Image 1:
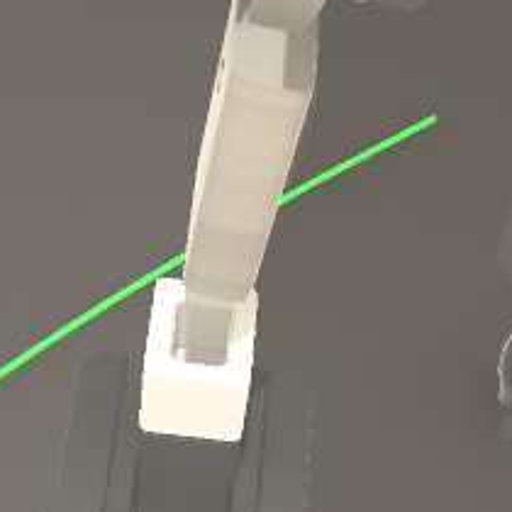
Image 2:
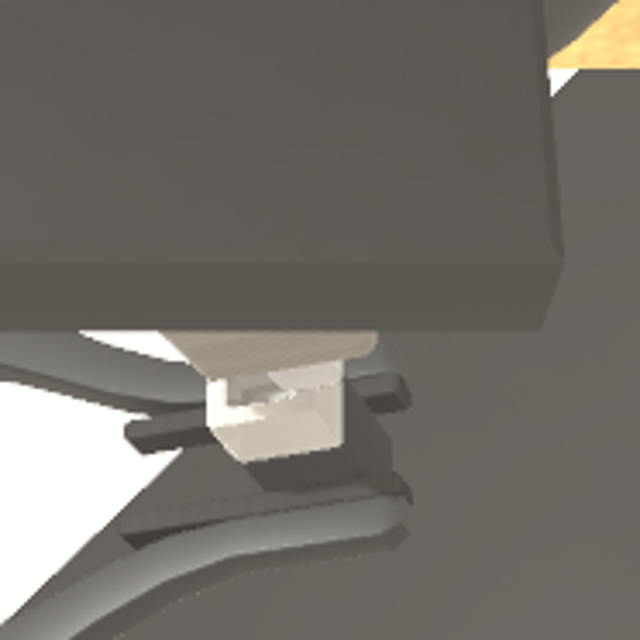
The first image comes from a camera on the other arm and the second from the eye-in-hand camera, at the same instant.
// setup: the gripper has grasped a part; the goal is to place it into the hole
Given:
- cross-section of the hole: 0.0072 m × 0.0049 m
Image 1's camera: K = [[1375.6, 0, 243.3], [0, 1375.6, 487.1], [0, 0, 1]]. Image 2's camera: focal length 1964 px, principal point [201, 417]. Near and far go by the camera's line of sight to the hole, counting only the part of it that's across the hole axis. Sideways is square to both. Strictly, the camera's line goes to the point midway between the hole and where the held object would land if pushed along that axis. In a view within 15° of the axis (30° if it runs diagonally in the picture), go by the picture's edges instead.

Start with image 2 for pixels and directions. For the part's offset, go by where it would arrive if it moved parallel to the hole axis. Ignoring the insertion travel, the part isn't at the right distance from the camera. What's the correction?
Move it farther from the camera.
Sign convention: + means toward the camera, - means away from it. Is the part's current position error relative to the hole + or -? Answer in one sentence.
The error is +.
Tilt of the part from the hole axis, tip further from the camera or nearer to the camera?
further
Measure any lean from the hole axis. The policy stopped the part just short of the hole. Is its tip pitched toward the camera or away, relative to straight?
Its tip is pitched away from the camera.
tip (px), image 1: [209, 281]
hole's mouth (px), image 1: [202, 330]
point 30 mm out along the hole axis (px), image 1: [237, 34]
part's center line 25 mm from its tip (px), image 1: [269, 44]
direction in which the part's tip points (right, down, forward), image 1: [-0.20, 0.58, 0.79]
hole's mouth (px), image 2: [260, 379]
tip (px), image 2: [312, 369]
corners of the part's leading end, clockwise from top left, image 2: [280, 355], [343, 344], [344, 383], [281, 393]
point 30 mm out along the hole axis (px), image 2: [128, 213]
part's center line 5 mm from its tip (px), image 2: [294, 348]
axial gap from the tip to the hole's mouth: 0.04 cm
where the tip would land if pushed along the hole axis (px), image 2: [313, 371]
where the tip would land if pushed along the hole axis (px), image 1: [209, 284]
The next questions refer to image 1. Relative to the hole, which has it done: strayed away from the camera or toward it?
away
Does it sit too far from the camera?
Yes.
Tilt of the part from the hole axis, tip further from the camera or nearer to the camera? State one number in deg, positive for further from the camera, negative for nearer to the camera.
-0.9
